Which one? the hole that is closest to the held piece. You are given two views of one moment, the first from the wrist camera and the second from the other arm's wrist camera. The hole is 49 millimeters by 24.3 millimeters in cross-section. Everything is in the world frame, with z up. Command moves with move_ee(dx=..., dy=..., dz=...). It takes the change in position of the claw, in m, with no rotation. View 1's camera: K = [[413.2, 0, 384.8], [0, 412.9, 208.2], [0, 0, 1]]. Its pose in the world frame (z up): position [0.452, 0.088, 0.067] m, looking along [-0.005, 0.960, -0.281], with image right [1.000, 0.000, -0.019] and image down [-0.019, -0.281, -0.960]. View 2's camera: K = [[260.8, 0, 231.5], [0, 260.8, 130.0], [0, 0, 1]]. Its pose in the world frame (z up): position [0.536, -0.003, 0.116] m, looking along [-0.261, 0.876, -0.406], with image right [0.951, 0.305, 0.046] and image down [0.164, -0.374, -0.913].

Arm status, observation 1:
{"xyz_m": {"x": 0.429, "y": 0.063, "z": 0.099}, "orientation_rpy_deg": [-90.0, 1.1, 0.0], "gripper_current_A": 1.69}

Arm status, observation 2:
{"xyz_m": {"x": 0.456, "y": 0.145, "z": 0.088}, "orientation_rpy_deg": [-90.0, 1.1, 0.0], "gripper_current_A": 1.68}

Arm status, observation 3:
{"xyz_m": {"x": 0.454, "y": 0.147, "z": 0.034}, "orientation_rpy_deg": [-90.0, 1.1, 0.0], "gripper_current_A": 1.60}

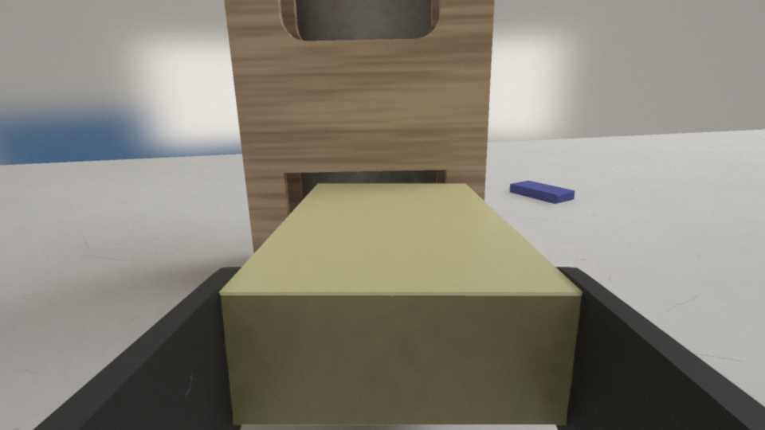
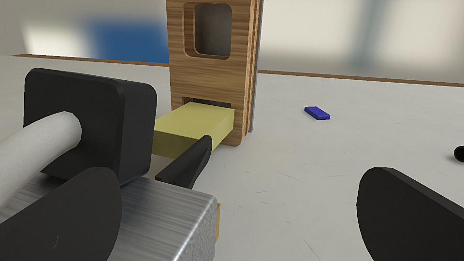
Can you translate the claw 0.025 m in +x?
move_ee(dx=0.025, dy=0.000, dz=0.000)
